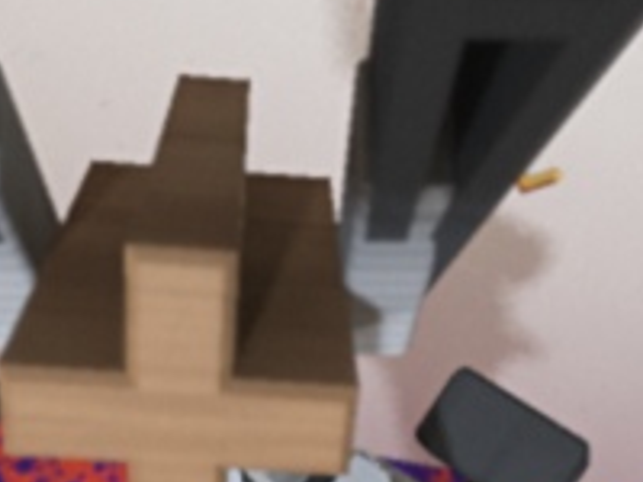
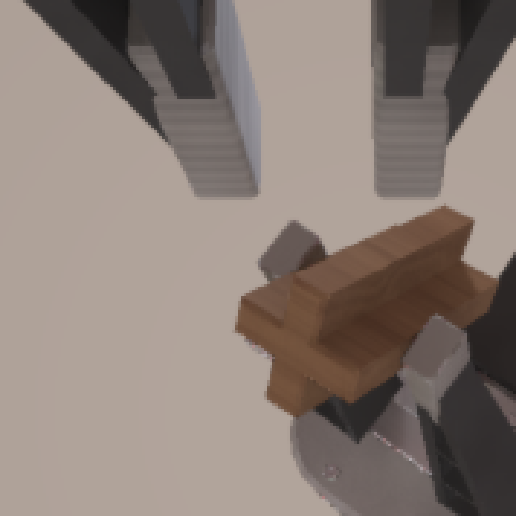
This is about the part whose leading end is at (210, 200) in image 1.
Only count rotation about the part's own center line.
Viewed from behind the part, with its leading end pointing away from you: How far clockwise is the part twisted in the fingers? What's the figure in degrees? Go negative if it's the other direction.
+4

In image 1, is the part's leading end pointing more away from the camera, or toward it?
away

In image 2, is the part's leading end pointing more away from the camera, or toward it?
toward
